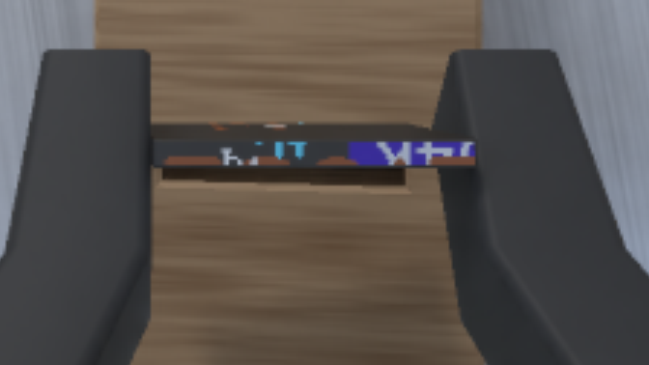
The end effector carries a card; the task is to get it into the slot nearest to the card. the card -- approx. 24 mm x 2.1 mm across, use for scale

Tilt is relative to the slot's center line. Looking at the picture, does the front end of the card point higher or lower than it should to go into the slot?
lower

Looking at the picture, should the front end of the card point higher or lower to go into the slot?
higher

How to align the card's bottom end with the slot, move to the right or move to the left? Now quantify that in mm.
0 mm

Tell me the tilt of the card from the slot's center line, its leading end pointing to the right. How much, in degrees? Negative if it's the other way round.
-8

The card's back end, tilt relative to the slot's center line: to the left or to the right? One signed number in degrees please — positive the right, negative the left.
8

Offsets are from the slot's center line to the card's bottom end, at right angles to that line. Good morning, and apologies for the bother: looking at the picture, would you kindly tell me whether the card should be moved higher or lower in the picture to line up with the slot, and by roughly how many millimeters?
Lower, by 5 mm
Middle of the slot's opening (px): [282, 172]
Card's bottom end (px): [276, 134]
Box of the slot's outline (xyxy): [161, 156, 405, 188]
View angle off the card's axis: 6 degrees
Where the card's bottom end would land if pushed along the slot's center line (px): [281, 122]
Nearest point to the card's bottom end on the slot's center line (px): [277, 187]
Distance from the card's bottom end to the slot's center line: 5 mm
